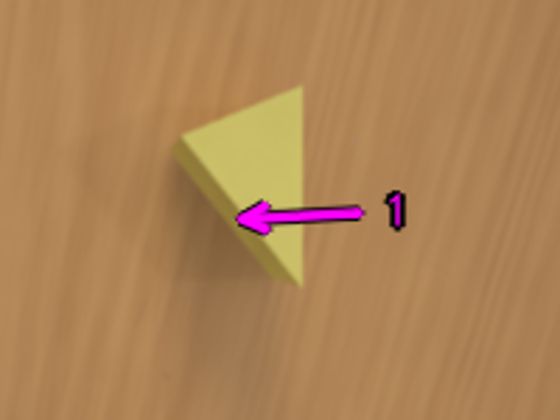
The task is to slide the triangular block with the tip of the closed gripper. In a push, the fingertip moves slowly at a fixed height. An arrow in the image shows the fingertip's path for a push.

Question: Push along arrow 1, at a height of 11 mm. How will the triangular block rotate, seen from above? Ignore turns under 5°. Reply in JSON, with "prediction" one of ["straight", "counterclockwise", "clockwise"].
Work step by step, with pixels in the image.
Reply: The push goes from (358, 213) to (242, 219).
In the image, it goes mostly left.
The center of mass is at (248, 176). Projected to the push's height, it's at (244, 178).
The push's line passes below the center of mass.
Pushing left, below the center of mass, turns it clockwise.
Answer: {"prediction": "clockwise"}
